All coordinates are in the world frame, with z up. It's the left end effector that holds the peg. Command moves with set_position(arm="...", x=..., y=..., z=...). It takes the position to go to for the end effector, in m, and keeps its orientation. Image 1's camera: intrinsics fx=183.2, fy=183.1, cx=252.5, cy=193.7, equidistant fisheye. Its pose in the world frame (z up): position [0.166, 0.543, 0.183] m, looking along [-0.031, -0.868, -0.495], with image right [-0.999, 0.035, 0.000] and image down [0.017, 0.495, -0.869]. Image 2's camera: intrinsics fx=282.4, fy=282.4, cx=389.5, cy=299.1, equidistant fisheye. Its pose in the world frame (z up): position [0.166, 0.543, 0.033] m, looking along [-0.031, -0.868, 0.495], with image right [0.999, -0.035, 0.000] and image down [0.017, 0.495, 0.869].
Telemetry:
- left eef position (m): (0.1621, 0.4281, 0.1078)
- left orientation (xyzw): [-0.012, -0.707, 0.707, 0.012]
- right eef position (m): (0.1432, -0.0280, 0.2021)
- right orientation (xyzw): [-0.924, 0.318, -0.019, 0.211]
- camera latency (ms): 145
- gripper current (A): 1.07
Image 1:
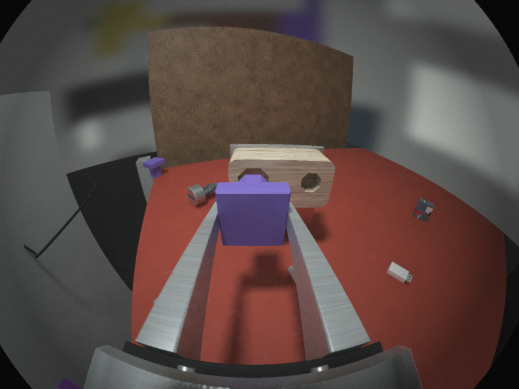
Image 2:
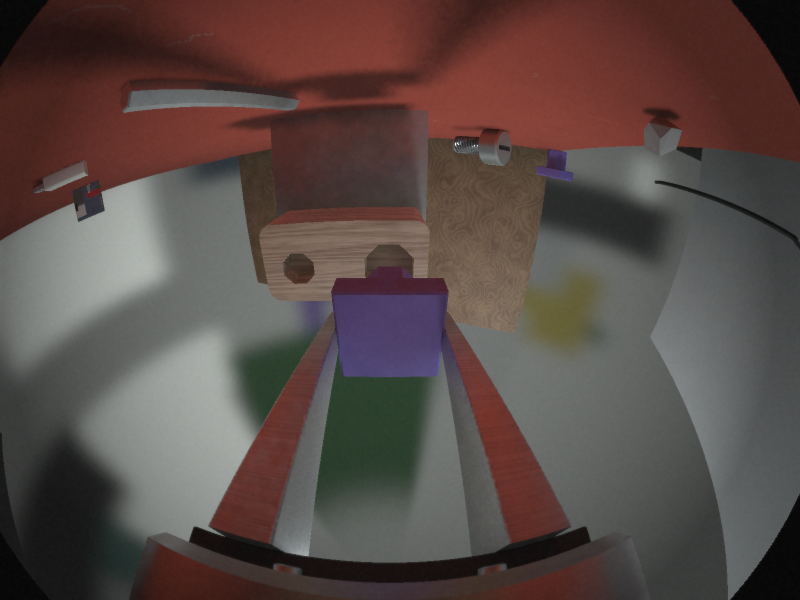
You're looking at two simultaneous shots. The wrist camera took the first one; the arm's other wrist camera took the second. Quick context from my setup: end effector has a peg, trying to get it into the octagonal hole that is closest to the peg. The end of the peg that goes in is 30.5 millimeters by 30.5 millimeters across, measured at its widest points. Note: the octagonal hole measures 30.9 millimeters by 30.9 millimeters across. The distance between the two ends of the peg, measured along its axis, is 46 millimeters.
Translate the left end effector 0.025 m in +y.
set_position(arm="left", x=0.1621, y=0.4531, z=0.1078)
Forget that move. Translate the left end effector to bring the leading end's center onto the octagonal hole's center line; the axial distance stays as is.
set_position(arm="left", x=0.1616, y=0.4281, z=0.1038)
